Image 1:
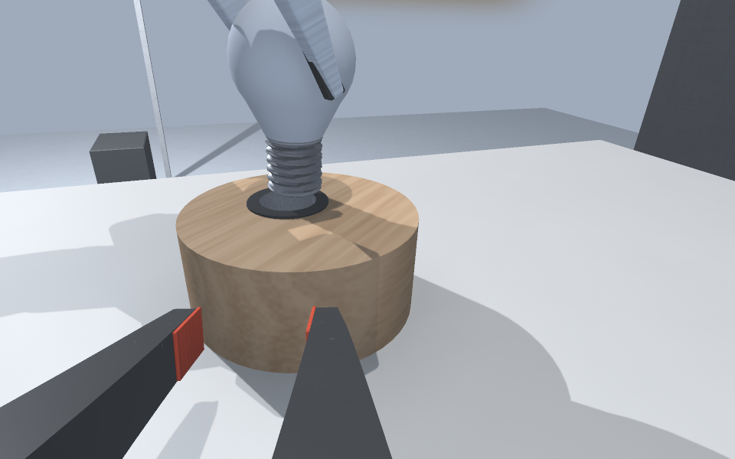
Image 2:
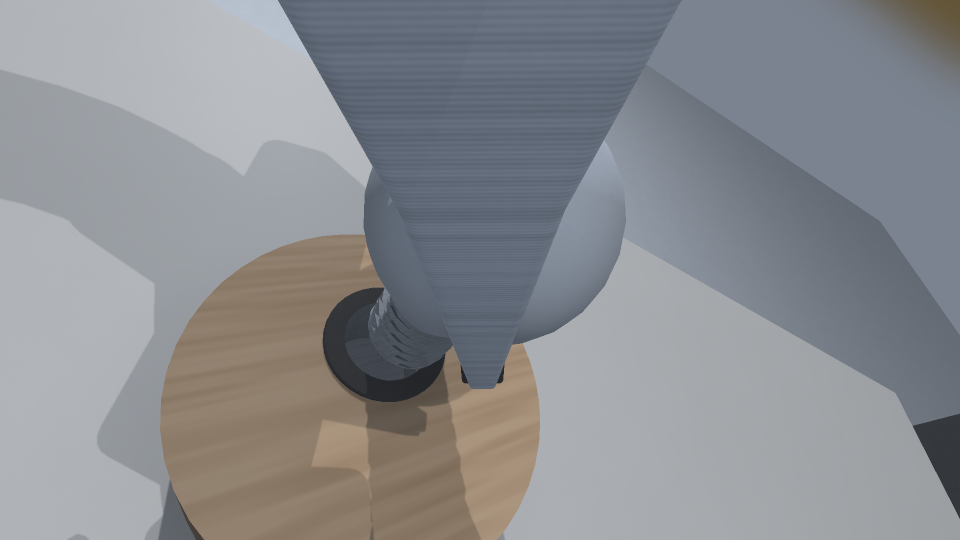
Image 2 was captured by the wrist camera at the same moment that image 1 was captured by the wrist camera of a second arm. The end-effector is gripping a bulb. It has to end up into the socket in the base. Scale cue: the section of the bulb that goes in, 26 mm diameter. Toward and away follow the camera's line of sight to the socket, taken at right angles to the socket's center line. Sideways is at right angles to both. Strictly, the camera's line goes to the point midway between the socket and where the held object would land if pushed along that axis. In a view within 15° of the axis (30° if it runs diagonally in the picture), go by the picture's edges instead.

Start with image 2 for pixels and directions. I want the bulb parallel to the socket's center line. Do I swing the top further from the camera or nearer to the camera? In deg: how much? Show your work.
If it were straight, the bulb would be seen about 33° from end-on
It's seen about 30° from end-on
Its top leans 33 - 30 = 3° nearer to the camera, so its bottom points further from the camera
So: 3° further
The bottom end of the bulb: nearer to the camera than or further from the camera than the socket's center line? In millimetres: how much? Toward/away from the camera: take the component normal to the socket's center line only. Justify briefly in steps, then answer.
Image 2: bottom at [408, 331], socket at [388, 339]
Image 1: bottom at [295, 187], socket at [288, 199]
Let g be the gap along the axis, d the offset away from image 2's camera, and s the offset to the right in image 2
s ≈ 3.7 mm
In image 2 it looks 5.1 mm out along the axis: 0.51 g + 0.86 d - 0.02 s = 5.1
In image 1 it looks 5.8 mm out along the axis: 0.92 g + 0.38 d + 0.02 s = 5.8
Solving: g = 5.0 mm, d = 3.1 mm
So: 3.1 mm further
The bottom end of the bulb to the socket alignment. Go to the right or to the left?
Left
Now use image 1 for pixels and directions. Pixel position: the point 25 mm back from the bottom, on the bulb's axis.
[294, 135]
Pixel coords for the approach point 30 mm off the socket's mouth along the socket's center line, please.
[284, 136]
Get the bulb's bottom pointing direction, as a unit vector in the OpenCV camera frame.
[-0.07, 0.87, 0.49]
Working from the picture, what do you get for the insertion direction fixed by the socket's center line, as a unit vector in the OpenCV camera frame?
[-0.03, 0.90, 0.44]
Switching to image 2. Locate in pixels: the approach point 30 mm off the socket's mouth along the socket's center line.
[421, 288]
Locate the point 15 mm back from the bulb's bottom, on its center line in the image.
[424, 309]
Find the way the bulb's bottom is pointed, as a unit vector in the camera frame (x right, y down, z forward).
[-0.43, 0.51, 0.74]
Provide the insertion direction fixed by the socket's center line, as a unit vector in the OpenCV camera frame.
[-0.43, 0.56, 0.71]
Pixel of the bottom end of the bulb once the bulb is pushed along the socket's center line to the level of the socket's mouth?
[403, 338]
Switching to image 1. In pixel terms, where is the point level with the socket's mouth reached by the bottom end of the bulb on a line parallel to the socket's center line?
[295, 196]
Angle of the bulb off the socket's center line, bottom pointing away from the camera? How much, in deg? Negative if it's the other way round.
3
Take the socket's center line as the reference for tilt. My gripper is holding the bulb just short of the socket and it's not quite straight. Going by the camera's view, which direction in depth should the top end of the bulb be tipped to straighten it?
Away from the camera
